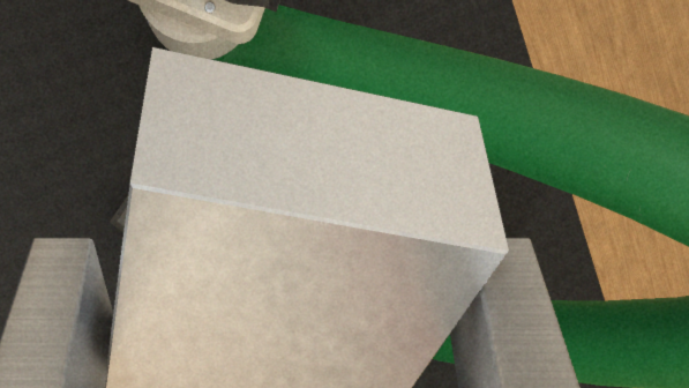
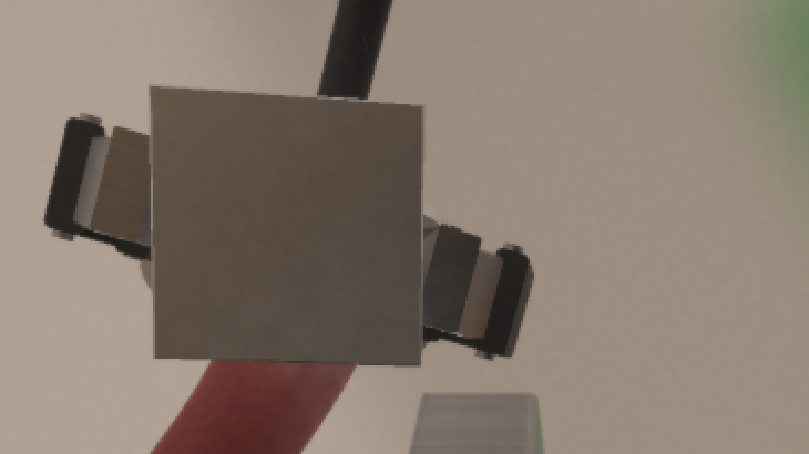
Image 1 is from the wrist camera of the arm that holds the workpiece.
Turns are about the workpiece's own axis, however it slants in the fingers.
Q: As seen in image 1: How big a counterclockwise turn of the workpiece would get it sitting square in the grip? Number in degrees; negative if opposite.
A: 14.0

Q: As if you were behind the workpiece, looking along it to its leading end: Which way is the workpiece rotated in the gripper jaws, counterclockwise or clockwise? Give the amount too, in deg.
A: clockwise, 14.0°
